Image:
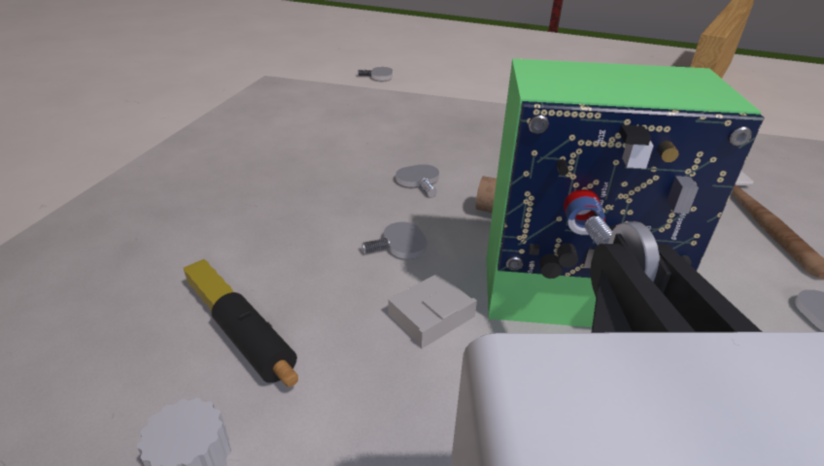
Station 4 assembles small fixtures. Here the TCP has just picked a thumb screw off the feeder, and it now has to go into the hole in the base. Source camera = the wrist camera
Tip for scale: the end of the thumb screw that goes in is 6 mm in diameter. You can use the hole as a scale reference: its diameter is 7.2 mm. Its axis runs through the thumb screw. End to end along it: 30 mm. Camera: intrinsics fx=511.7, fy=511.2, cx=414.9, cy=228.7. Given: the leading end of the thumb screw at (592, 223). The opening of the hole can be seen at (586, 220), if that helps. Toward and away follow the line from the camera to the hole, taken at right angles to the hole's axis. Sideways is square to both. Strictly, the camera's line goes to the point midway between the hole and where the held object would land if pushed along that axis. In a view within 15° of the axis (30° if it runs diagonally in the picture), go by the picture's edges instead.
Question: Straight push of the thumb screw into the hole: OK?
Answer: No. Swing the thumb screw's rear end 14° to the left and 7° nearer to the camera, pivoting on its tip. Shift the thumb screw 1.5 mm to the left. Then guide it straight in.
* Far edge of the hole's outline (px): (589, 228)
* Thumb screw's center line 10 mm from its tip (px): (608, 242)
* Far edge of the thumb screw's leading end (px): (594, 230)
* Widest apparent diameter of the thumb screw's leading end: 19 px
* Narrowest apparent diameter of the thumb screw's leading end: 13 px
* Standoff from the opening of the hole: 3.1 mm
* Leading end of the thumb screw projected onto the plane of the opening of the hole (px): (591, 218)
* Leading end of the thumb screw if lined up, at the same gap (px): (588, 225)
